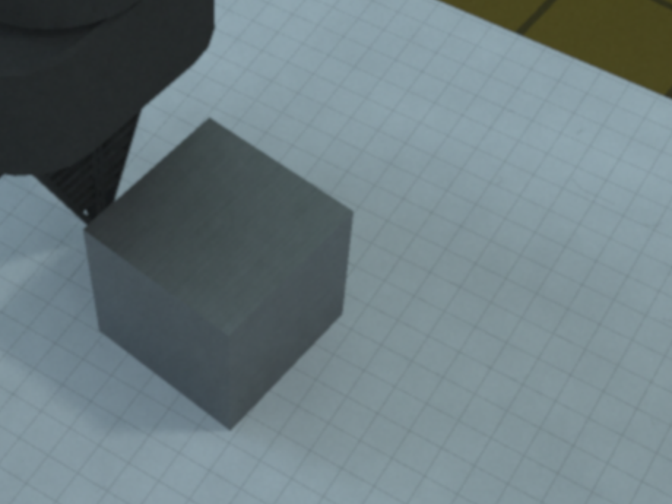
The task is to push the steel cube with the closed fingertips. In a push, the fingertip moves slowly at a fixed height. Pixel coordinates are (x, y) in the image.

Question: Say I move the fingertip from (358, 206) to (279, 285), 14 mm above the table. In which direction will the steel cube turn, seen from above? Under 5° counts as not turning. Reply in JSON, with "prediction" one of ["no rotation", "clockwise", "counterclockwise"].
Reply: {"prediction": "clockwise"}
